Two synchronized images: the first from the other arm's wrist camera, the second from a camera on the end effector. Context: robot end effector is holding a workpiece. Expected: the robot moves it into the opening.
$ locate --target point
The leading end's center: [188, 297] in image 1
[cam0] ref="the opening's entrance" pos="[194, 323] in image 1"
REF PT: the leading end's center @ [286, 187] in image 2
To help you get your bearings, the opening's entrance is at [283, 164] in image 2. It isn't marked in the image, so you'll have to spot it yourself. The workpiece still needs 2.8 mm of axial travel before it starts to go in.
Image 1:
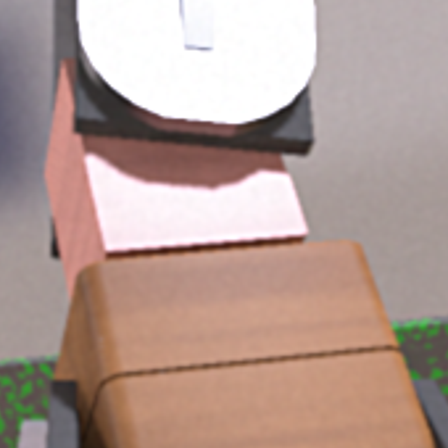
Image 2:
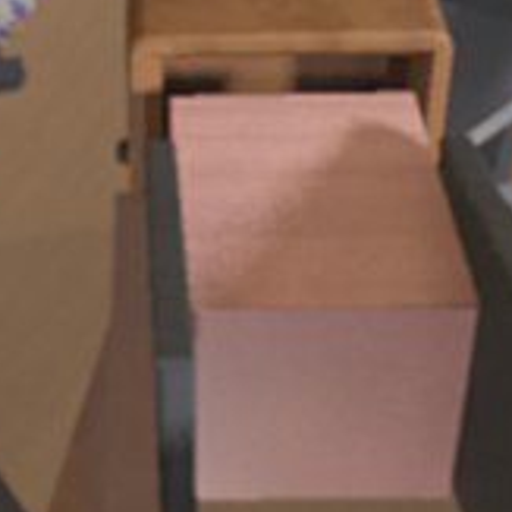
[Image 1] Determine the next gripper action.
It's lined up and straight, so slide it straight in.
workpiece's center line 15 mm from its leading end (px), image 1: [154, 168]
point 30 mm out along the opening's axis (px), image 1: [129, 76]
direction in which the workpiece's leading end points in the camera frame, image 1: [0.16, 0.84, -0.52]
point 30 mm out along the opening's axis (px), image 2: [334, 473]
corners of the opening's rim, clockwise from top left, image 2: [162, 68], [414, 64], [394, 253], [163, 256]
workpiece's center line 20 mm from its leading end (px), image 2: [319, 383]
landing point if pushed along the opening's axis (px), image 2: [283, 164]
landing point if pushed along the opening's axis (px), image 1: [194, 323]
